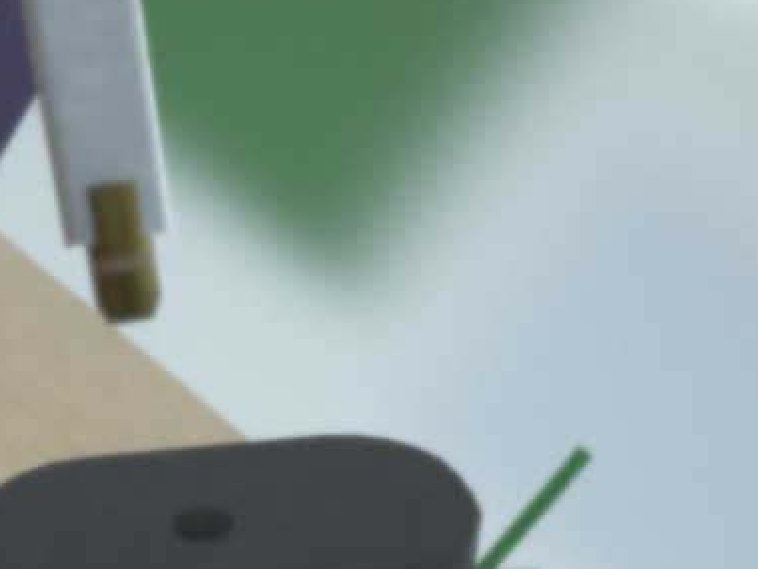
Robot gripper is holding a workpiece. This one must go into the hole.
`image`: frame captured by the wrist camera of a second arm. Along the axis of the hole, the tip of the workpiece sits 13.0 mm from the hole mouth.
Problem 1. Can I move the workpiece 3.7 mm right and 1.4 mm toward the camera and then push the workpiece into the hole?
No. Tilt the workpiece's back end 5.9 degrees right and 14.1 degrees toward the camera, pivoting on its tip. Then make that move, and guide it straight in.
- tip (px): (131, 321)
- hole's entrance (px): (201, 523)
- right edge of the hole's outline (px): (234, 522)
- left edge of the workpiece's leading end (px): (108, 324)
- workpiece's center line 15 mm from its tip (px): (85, 36)
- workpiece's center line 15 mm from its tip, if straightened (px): (112, 32)
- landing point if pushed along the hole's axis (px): (144, 515)
